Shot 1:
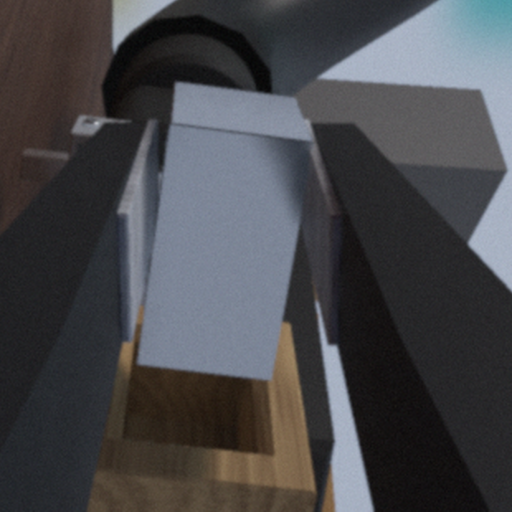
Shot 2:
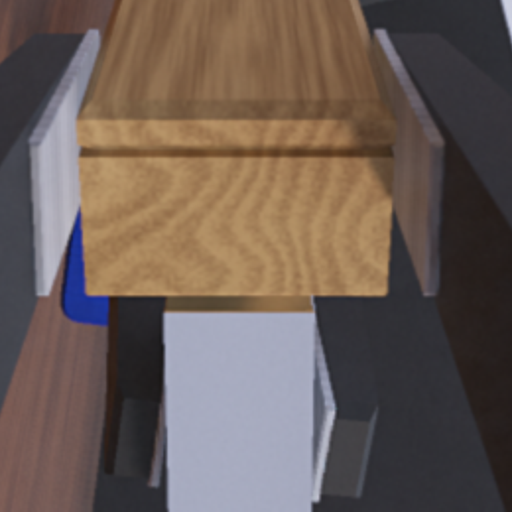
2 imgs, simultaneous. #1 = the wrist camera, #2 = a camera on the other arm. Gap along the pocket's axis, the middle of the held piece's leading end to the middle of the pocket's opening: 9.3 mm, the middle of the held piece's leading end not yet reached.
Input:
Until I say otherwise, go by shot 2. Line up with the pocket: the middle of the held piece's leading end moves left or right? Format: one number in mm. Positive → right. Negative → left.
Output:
0
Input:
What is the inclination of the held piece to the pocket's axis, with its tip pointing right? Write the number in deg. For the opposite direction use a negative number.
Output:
0
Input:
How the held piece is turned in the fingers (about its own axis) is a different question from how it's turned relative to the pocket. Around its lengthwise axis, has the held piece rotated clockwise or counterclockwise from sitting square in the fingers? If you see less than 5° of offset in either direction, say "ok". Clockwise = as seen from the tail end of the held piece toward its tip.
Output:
ok
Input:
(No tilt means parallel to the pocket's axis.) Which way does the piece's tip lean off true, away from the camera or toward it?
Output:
Away
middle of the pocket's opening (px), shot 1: [192, 383]
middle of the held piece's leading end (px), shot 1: [203, 332]
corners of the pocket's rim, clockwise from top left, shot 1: [135, 331], [252, 345], [260, 443], [122, 427]
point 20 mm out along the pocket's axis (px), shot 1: [211, 270]
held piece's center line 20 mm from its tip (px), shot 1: [223, 207]
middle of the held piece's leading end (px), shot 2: [239, 267]
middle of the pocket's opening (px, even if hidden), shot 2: [236, 206]
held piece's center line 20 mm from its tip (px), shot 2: [239, 397]
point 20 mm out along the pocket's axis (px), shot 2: [236, 332]
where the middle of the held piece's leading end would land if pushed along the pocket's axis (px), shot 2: [239, 207]
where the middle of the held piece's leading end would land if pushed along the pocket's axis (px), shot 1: [195, 382]
